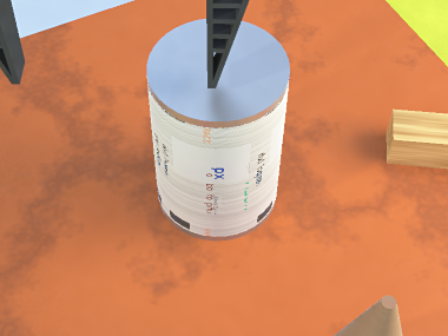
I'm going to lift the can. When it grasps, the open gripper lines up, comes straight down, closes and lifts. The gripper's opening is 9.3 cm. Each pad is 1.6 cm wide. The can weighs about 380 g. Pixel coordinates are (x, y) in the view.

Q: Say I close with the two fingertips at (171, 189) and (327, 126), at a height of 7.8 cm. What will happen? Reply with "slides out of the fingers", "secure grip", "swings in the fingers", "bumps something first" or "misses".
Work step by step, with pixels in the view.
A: Way in: clear.
The fingers overlap it by 3.2 cm from their tips.
They meet a corner or a slope.
That's too steep for friction to hold.
Answer: slides out of the fingers
